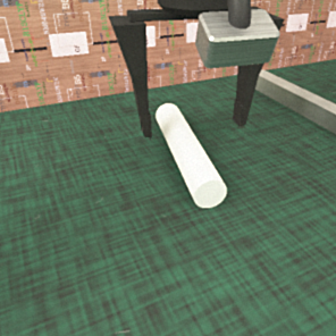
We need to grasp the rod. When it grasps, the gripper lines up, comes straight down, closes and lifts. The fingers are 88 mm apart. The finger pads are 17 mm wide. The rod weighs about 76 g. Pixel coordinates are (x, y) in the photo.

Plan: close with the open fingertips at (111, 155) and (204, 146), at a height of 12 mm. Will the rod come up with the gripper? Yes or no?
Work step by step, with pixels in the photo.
Way in: clear.
The fingers overlap it by 15 mm from their tips.
Width at the pads: 26 mm
Once gripped, the pads press on it head-on.
Weight: about 76 g
Center of mass: (185, 147), 2 mm horizontally from the middle of where it's gripped
The pads can hold that.
Answer: Yes
